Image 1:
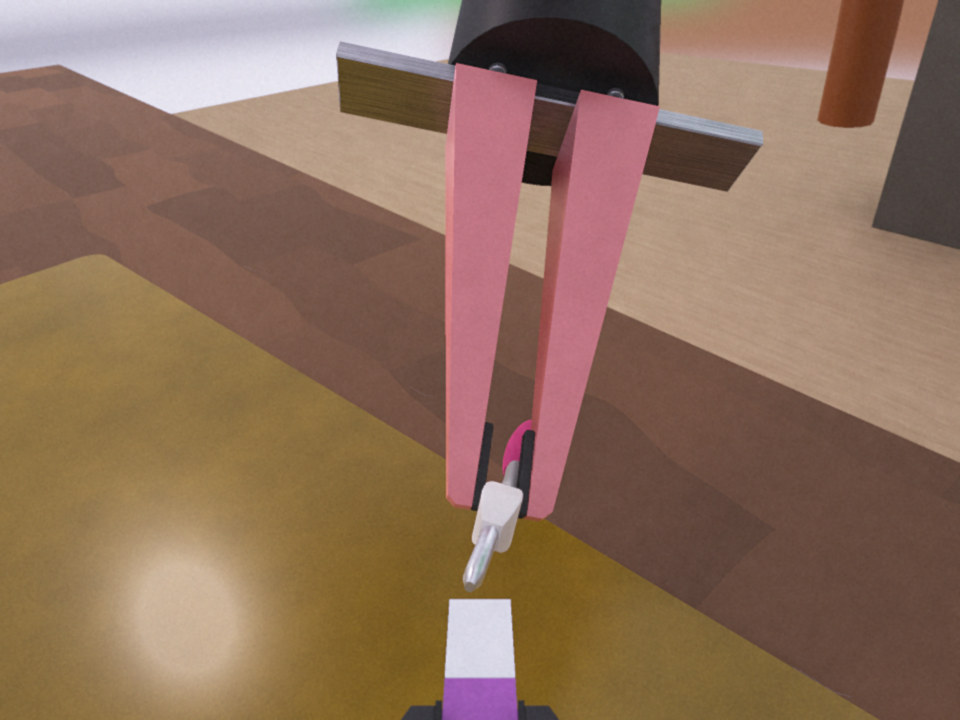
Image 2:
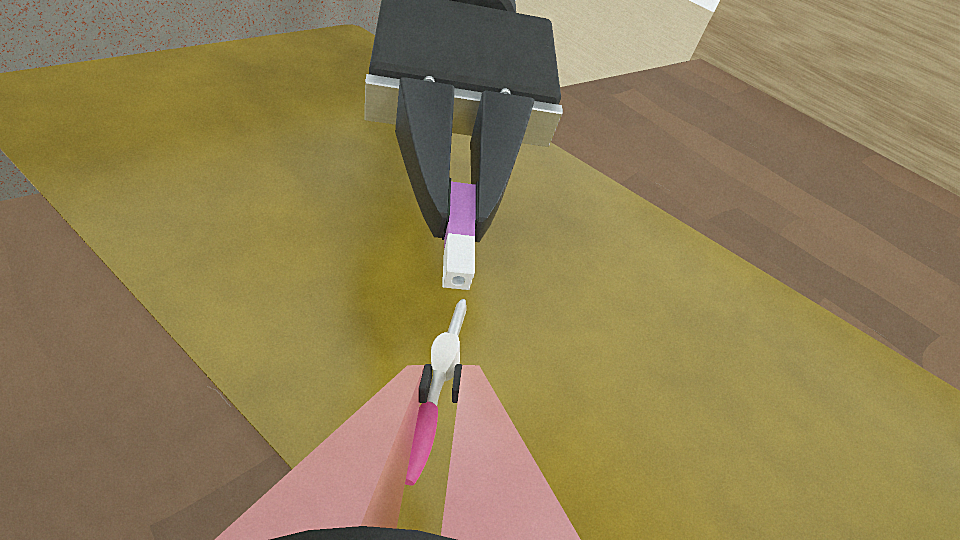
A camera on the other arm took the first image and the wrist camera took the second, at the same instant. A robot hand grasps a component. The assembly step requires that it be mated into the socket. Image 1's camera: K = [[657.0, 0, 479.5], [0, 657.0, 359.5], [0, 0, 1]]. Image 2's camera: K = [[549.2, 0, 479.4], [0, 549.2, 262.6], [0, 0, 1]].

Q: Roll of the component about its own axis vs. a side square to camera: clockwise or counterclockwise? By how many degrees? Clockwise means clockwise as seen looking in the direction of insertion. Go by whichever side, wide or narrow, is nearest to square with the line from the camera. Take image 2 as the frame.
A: Hard to tell from this view: somewhere between 5° counterclockwise and 36° counterclockwise. I'd look again from closer, or from another side.
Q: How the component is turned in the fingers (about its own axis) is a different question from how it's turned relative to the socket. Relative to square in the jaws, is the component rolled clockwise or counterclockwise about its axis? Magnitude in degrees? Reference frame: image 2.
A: 0°
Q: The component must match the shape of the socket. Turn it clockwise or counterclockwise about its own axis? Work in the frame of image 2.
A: clockwise
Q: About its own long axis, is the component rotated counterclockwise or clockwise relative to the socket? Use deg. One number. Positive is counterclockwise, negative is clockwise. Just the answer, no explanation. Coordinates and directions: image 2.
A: +11
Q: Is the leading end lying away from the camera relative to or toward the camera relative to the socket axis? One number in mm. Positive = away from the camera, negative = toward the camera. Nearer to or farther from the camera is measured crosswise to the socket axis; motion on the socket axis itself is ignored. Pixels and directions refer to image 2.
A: -0.6
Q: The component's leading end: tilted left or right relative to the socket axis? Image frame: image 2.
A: right
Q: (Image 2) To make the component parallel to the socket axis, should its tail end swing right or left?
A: right
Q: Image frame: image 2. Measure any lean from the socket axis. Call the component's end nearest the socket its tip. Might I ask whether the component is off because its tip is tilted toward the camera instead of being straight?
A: No
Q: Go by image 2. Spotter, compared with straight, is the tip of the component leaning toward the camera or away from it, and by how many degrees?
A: Away from the camera, 3°
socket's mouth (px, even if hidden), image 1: (479, 625)
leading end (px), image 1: (469, 586)
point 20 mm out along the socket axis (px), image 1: (479, 553)
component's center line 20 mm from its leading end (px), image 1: (494, 523)
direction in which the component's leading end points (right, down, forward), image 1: [-0.25, 0.36, -0.90]
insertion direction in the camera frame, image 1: [0.00, 0.35, -0.94]
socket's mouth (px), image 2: (458, 280)
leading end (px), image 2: (463, 301)
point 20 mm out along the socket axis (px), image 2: (456, 330)
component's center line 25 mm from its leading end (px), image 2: (443, 362)
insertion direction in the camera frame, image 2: [0.00, -0.83, 0.56]
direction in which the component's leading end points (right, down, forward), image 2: [0.24, -0.76, 0.60]
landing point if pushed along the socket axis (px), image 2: (463, 280)
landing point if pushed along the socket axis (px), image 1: (468, 621)
